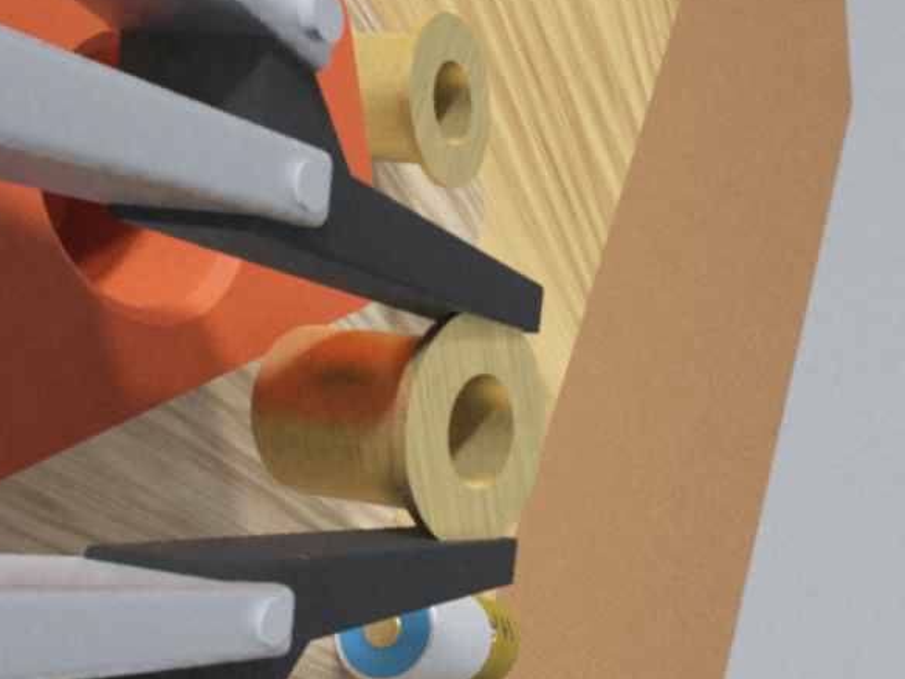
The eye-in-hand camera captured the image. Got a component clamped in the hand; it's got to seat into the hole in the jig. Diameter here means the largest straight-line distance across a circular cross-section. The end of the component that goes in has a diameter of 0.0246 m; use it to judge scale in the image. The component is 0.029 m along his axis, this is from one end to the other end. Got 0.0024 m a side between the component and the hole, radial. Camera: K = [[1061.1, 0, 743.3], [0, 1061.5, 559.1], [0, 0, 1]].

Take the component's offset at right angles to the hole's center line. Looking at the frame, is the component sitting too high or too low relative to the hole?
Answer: Too low
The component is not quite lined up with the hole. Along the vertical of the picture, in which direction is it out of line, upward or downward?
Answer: Downward
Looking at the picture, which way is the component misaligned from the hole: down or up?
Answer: Down
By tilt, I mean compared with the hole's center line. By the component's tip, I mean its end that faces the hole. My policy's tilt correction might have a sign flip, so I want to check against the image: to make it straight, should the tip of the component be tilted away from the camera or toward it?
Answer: The tip should be tilted toward the camera.
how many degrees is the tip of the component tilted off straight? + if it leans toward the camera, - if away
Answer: -7°
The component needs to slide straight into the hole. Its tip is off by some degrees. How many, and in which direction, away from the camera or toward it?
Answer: 7 degrees, away from the camera.
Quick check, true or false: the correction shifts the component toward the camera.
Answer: True
